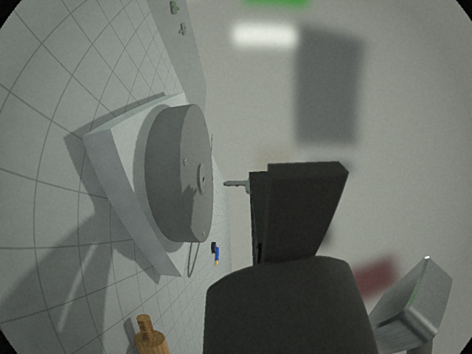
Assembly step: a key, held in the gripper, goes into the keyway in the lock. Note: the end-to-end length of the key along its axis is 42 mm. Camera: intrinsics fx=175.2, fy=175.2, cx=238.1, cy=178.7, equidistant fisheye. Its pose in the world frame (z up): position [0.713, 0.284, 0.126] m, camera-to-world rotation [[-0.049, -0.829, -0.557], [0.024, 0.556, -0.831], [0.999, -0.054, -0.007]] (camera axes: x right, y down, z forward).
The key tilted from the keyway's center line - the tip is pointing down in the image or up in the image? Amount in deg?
Up, 2°
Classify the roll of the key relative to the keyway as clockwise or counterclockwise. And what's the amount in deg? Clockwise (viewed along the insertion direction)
Unclear from this view: probably between 24° clockwise and 38° counterclockwise. A closer look or another angle would help.
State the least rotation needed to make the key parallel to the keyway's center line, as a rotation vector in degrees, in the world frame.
[15, -8, 0]
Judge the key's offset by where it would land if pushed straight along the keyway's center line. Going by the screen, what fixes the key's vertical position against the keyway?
Bring it higher
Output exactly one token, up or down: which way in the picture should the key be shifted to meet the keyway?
up
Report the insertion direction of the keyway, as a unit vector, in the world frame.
[0.00, 0.00, -1.00]
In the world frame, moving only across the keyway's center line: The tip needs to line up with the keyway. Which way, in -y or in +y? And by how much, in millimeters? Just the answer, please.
-y, 7.9 mm
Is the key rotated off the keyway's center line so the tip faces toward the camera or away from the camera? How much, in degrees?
Hard to tell from this view: somewhere between 13° away and 47° away. A closer look or another angle would help.
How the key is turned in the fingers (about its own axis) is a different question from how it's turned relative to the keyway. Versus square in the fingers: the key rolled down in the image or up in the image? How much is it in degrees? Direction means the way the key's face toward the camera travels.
Hard to tell from this view: probably between 45° up and 16° down. I'd look again from closer, or from another side.
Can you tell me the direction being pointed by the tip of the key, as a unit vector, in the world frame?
[-0.13, -0.26, -0.96]
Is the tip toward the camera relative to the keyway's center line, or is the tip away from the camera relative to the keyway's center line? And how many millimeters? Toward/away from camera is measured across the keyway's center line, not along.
Hard to tell from this view: somewhere between 15.0 mm toward and 2.0 mm away. A closer look or another angle would help.
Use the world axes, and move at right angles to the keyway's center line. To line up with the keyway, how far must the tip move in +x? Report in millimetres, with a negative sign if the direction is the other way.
0.5
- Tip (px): (223, 183)
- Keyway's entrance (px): (203, 179)
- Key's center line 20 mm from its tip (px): (247, 183)
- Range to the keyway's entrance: 15.0 cm
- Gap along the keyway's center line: 17.8 mm
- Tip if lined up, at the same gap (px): (224, 177)
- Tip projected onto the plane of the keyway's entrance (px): (202, 185)
